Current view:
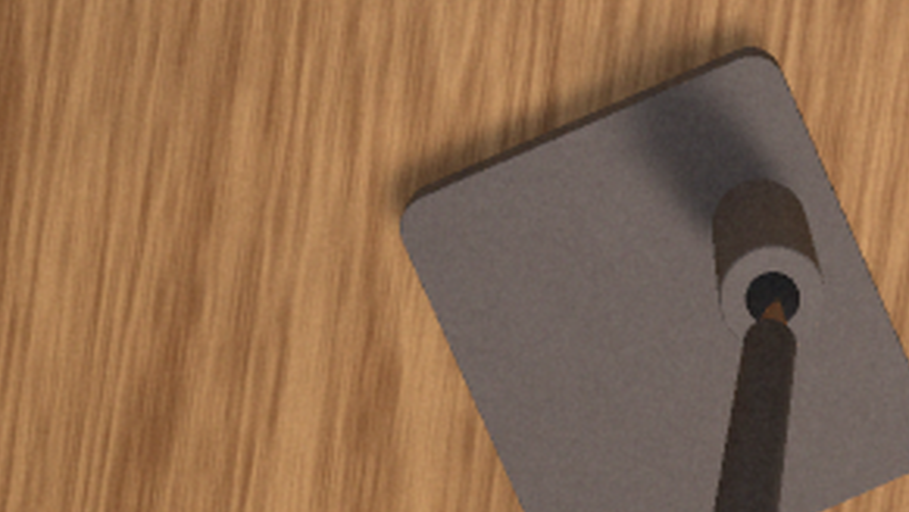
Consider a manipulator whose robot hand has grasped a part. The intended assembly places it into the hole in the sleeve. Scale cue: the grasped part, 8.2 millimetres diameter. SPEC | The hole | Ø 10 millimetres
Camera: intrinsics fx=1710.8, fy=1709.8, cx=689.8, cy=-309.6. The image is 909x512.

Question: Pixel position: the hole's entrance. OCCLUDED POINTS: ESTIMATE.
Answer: [772, 298]
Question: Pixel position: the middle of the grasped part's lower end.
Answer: [776, 299]
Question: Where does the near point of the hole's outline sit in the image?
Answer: [767, 272]
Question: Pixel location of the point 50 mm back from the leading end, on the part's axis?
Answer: [753, 460]
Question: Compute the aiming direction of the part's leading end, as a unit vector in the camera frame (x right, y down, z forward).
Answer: [0.11, -0.08, 0.99]
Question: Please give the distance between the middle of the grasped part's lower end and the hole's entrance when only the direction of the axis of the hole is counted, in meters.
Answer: 0.0314 m
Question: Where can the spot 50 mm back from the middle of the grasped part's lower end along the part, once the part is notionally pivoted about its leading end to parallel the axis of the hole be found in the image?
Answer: [803, 446]
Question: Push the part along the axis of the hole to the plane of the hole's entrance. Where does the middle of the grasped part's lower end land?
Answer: [763, 231]
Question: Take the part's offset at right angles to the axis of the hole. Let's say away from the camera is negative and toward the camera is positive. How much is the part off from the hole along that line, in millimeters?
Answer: +12.4 mm
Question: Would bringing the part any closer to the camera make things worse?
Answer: Yes
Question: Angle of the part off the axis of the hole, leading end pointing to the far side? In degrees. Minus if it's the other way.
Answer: -1
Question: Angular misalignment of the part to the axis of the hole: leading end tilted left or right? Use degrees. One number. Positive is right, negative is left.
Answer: 8
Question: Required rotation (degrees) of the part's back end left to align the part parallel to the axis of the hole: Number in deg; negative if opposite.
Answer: -8
